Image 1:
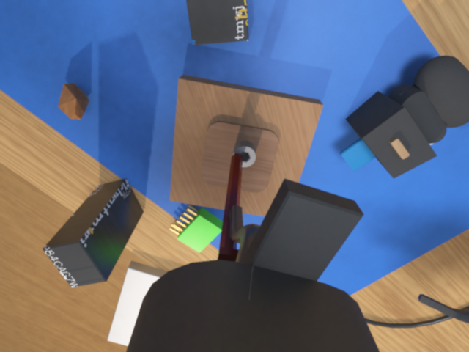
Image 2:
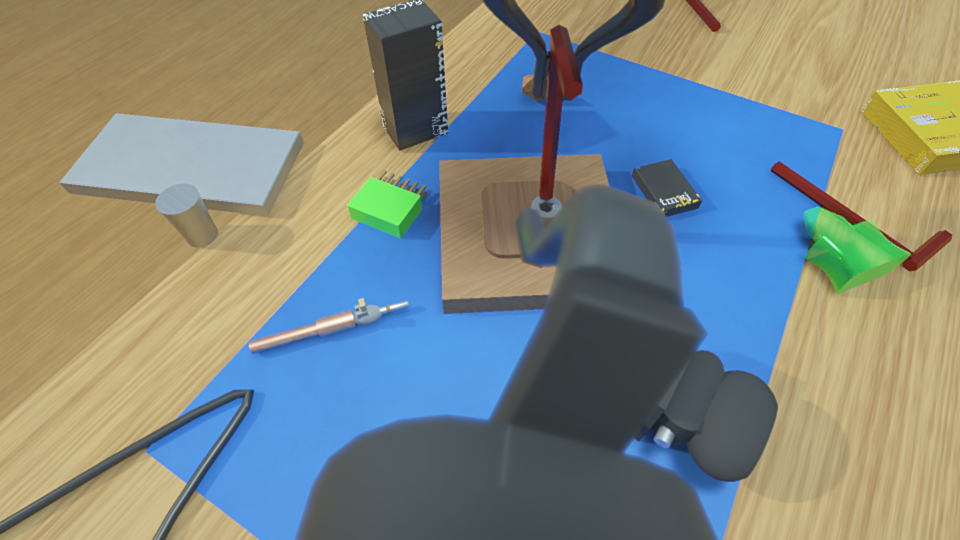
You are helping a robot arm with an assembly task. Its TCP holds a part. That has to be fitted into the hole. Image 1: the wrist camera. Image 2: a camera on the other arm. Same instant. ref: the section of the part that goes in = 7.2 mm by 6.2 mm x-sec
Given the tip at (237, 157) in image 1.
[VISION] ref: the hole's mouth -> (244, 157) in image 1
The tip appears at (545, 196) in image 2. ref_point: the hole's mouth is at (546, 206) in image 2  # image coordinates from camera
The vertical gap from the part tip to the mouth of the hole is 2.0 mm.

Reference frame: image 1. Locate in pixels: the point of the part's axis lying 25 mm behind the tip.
(235, 178)
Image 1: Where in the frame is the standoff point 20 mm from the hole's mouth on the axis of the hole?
(243, 171)
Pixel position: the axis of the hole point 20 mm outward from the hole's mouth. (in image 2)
(551, 176)
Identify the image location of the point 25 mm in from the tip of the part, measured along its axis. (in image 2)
(549, 158)
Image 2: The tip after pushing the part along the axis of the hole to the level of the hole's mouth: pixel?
(545, 199)
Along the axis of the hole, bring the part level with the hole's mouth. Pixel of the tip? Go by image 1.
(237, 155)
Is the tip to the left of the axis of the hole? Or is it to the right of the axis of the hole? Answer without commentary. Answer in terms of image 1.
Left
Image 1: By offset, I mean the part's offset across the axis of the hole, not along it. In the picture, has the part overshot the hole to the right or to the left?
It has overshot to the left.
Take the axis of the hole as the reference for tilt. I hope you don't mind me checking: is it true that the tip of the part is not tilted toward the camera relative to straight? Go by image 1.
No
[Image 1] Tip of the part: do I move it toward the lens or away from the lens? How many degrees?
Away from the lens, 2.5°
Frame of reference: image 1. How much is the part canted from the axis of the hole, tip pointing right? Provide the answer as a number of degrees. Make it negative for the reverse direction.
0.3
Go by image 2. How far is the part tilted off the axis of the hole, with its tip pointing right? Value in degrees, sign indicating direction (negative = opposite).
2.4
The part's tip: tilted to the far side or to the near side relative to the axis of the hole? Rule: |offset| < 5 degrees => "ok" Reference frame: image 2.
ok
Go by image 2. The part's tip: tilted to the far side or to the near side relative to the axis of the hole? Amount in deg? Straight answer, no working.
0.6 degrees to the far side
